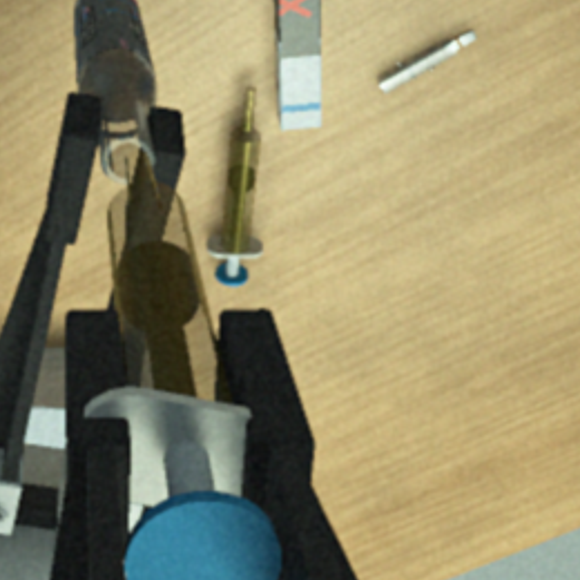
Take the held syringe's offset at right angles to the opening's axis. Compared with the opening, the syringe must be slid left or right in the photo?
Left
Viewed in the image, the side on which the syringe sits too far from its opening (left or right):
Right
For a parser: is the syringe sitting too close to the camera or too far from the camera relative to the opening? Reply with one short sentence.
It is too close to the camera.
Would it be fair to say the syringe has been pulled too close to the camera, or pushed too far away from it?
pulled
